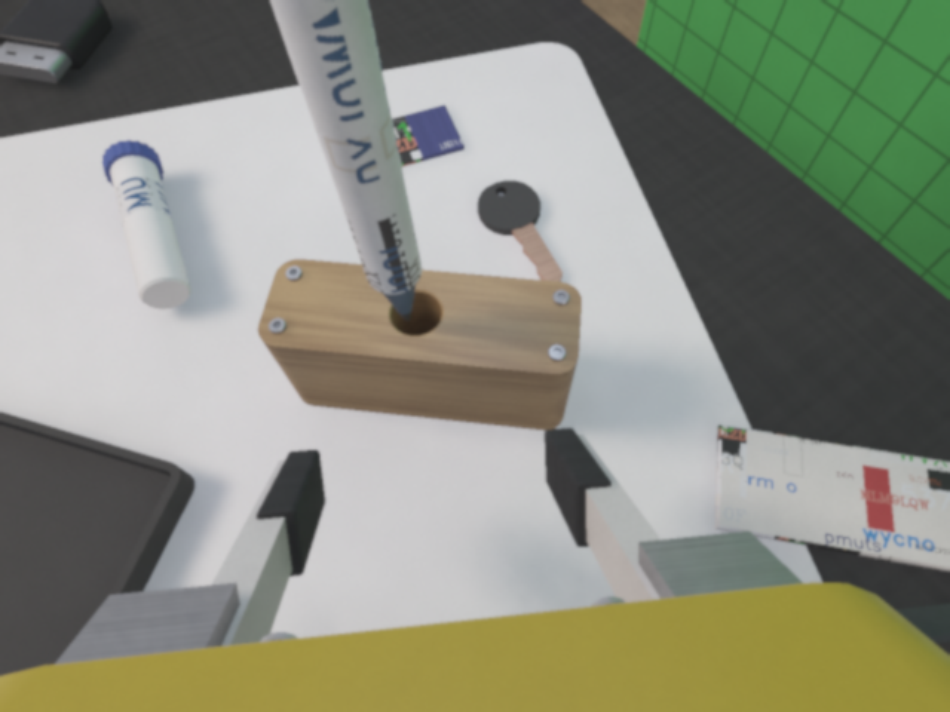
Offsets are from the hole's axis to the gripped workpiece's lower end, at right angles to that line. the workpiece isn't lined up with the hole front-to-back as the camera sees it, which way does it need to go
back, away from the camera
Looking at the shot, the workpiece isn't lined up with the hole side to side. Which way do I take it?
Right
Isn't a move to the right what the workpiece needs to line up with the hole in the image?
Yes
